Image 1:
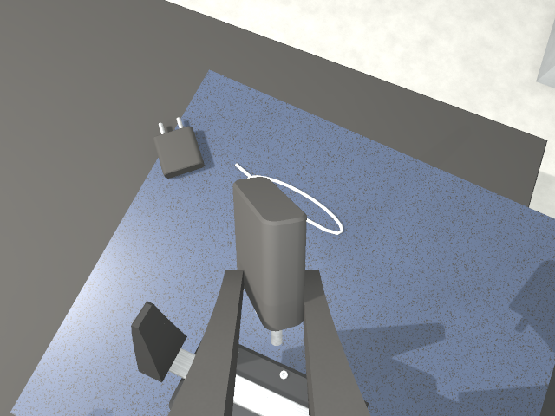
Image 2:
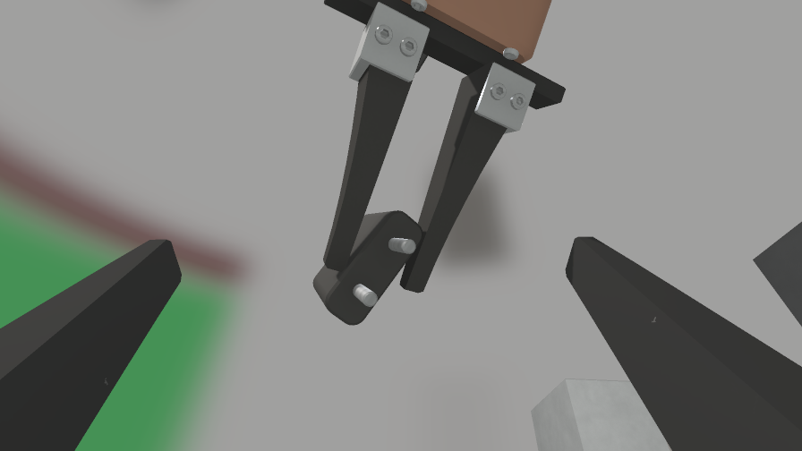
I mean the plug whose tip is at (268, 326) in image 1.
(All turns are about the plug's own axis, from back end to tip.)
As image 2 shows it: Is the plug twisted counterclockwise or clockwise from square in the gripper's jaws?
Clockwise
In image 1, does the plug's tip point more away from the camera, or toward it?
Away
